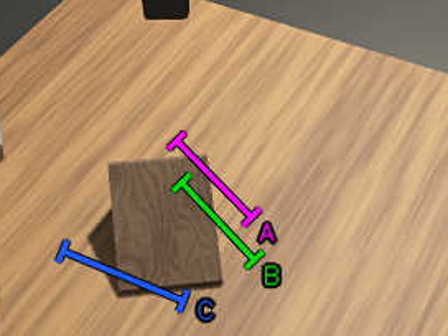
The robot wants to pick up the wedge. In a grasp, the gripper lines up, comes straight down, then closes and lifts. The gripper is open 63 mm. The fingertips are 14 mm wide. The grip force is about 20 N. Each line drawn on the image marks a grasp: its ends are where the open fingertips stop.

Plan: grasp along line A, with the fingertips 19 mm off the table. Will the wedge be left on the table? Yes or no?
Yes
